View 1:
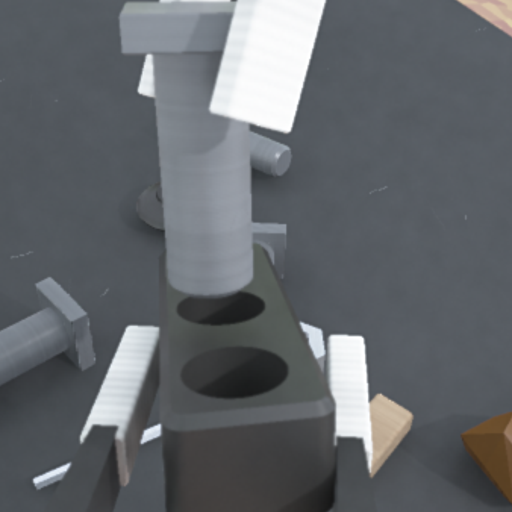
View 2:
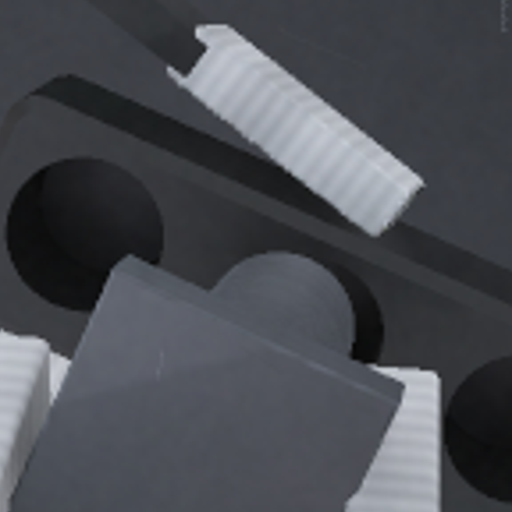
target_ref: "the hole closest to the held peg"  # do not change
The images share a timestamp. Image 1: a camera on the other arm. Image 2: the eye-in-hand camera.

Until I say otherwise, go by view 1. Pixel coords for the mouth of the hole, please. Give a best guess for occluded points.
(221, 306)

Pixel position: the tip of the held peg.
(211, 283)

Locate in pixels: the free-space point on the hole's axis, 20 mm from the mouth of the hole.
(218, 235)

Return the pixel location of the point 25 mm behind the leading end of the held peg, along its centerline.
(206, 190)

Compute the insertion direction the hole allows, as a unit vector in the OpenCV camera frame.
[0.00, 0.96, 0.29]

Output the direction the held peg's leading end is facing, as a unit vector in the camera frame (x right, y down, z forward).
[0.00, 0.93, 0.36]

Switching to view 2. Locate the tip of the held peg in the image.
(281, 322)

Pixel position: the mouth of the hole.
(304, 333)

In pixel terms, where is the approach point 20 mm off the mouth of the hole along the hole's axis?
(295, 374)

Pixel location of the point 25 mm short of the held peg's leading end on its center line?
(255, 367)

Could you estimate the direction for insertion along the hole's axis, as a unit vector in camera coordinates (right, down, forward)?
[0.03, -0.16, 0.99]

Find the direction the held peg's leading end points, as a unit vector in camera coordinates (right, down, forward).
[0.09, -0.12, 0.99]

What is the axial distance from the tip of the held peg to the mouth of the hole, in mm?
8.5

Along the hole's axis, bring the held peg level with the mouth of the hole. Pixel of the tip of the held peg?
(286, 306)

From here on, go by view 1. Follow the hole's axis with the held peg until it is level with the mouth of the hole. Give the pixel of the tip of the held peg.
(212, 313)

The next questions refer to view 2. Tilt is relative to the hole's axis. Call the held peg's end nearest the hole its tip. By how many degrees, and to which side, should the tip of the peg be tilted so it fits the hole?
4.0° to the left

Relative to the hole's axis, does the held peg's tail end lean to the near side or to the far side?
near side

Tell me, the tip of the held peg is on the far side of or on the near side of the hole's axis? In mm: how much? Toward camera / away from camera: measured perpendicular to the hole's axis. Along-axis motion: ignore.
3.3 mm to the near side

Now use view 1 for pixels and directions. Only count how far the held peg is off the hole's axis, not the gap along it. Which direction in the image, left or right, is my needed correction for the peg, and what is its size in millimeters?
Right, 2.3 mm

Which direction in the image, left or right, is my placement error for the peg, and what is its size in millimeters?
Left, 2.3 mm
